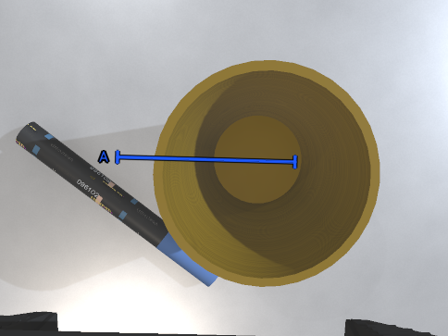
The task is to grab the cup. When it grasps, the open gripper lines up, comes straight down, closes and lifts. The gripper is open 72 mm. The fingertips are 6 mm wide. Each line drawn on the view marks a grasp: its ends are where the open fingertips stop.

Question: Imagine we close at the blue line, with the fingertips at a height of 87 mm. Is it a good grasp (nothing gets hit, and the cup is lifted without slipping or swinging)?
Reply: Yes
